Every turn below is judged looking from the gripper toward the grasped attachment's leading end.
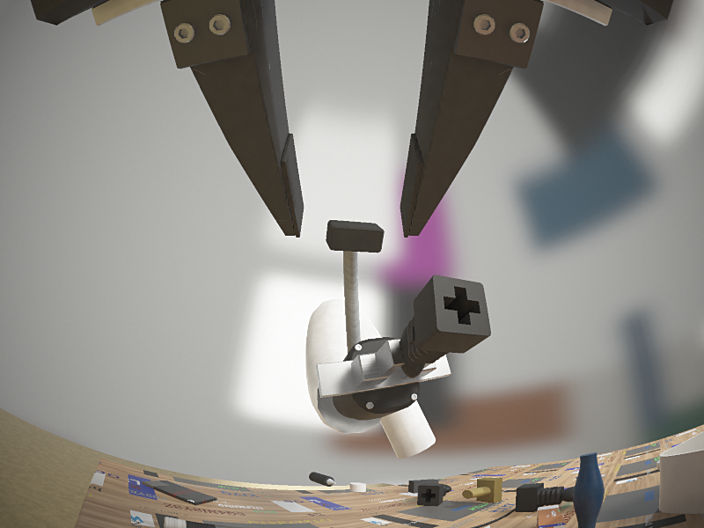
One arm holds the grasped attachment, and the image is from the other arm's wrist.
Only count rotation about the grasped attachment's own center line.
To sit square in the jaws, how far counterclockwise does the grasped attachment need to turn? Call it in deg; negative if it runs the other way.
-14
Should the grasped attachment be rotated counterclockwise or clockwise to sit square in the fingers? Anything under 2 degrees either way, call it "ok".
Clockwise
